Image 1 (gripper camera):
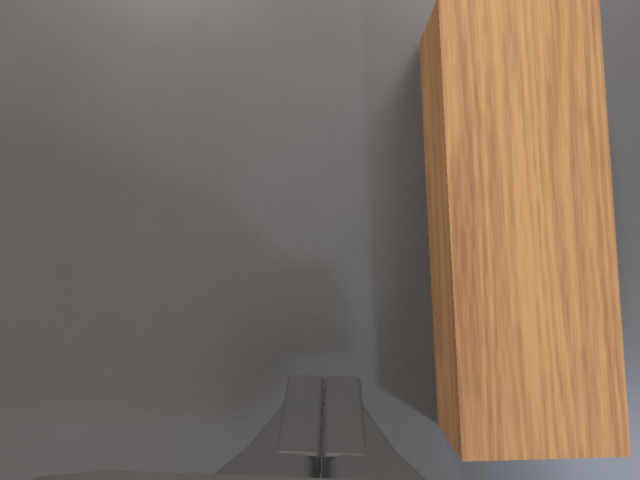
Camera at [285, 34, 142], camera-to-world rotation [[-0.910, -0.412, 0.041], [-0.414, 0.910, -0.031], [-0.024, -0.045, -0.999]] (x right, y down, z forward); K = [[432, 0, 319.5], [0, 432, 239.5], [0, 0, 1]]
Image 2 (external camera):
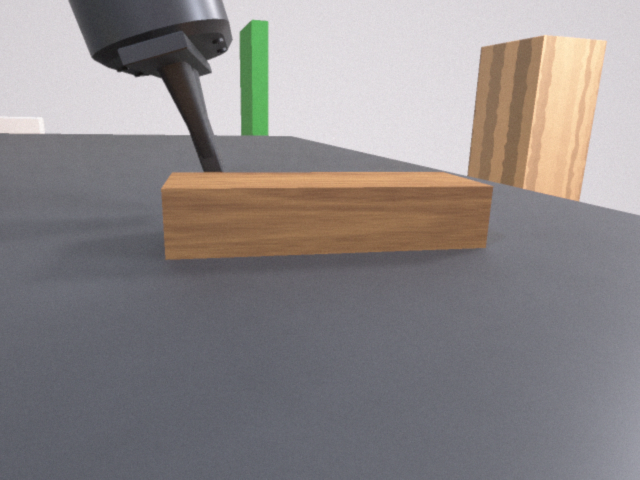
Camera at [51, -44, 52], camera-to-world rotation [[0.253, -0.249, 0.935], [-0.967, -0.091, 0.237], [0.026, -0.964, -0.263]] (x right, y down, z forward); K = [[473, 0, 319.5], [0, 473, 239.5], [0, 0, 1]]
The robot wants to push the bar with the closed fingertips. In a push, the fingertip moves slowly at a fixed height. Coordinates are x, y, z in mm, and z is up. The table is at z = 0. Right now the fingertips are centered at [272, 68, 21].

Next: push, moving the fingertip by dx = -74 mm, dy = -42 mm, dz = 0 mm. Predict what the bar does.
It slides, and turns counterclockwise by about 45° (seen from above).

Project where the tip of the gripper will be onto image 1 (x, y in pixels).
[635, 363]

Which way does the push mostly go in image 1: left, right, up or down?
right
